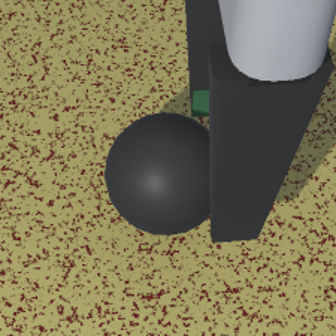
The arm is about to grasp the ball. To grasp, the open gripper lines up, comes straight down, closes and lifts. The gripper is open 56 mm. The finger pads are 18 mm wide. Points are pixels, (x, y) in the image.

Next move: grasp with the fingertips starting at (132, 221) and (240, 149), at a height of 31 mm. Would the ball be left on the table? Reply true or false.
false
